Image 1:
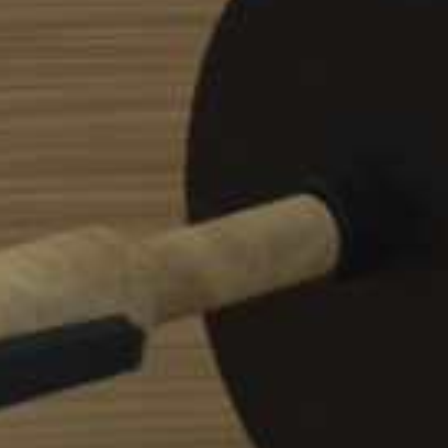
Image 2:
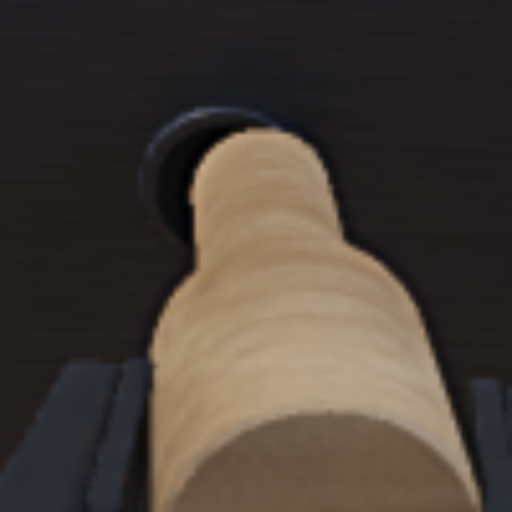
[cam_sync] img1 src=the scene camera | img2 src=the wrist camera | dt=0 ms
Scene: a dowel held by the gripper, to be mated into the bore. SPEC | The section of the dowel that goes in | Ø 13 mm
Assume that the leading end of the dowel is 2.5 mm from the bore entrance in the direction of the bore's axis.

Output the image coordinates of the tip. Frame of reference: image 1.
[316, 233]
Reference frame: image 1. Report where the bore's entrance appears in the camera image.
[314, 231]
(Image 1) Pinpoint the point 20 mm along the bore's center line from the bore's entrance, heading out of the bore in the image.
[210, 255]
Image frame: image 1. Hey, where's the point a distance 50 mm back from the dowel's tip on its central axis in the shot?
[65, 307]
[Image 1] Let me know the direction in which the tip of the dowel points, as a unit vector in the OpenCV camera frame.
[0.64, -0.15, 0.75]
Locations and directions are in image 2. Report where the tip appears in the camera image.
[260, 190]
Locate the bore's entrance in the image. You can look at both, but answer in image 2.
[224, 191]
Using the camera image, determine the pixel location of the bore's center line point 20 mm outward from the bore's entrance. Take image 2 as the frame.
[209, 262]
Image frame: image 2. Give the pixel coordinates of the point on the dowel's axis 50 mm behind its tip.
[297, 410]
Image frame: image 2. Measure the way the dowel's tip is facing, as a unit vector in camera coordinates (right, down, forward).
[-0.10, -0.45, 0.89]
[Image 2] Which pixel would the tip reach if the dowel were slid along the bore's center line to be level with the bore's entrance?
[261, 182]
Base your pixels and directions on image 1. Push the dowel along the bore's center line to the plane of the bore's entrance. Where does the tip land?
[328, 230]
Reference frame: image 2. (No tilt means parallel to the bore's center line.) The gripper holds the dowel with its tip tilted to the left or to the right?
The tip is tilted to the left.
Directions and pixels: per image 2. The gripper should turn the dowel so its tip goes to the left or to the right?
So the tip goes to the right.
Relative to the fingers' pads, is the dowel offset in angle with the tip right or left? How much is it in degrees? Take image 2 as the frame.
left, 6°
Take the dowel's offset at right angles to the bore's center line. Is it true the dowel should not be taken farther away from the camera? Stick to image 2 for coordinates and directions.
No
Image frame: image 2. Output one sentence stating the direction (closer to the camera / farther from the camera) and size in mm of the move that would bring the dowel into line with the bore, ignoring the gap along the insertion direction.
Move it 1.6 mm farther from the camera.
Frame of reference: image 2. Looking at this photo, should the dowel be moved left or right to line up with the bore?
It should be moved left.
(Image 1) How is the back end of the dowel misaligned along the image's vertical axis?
Tilted down
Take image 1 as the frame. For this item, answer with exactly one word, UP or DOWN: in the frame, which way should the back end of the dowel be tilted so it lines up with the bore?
UP
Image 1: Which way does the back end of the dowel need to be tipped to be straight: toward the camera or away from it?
The back end needs to be tipped away from the camera.
